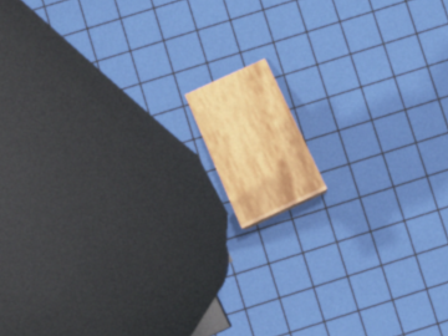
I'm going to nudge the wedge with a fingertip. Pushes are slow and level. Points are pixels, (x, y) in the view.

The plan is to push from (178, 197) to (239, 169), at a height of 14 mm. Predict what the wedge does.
It slides along with almost no turn.
